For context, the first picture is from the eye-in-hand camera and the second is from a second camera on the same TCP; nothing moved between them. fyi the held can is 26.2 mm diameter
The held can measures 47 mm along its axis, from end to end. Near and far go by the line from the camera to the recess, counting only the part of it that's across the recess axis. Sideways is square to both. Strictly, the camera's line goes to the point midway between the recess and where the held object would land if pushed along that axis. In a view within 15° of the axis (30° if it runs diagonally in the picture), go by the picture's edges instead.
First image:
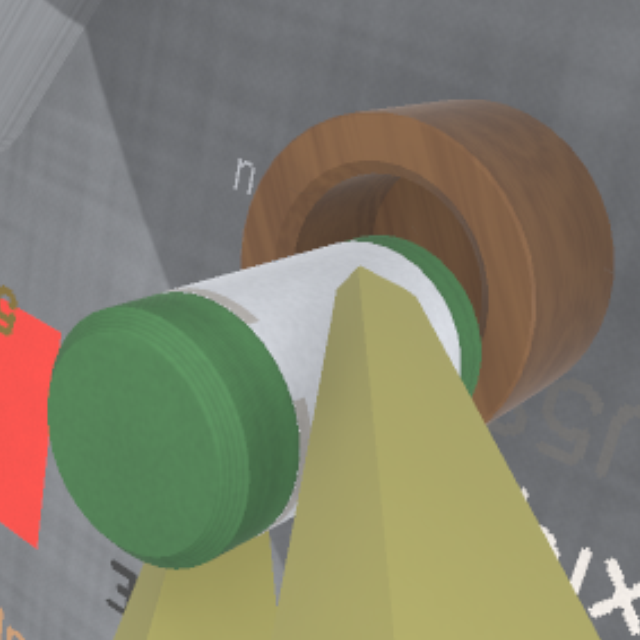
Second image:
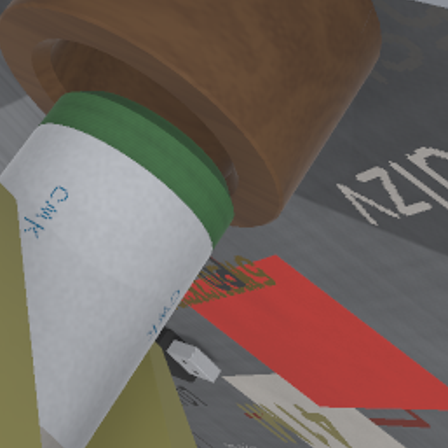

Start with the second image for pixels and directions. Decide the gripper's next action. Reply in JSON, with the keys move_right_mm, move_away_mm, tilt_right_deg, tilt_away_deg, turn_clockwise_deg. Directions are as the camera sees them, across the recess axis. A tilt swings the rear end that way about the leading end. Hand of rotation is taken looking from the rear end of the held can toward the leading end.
{"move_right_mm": -4.1, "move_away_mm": 5.9, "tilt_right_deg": 0, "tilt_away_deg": 0, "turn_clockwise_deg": 0}
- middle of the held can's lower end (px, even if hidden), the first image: (395, 336)
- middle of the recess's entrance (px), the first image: (375, 287)
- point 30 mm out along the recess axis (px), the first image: (224, 339)
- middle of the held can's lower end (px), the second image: (151, 148)
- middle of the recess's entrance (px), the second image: (130, 122)
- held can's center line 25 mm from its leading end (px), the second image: (36, 311)
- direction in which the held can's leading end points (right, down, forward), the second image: [0.58, -0.74, 0.34]
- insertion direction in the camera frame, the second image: [0.58, -0.74, 0.34]
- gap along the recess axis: 3 mm
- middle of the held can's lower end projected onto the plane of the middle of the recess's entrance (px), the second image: (166, 128)
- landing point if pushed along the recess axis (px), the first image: (409, 330)
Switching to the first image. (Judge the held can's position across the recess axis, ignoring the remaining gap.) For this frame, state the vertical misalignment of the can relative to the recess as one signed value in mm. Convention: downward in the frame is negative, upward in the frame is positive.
-7 mm
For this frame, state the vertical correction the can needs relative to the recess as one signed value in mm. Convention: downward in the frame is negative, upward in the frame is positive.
+7 mm
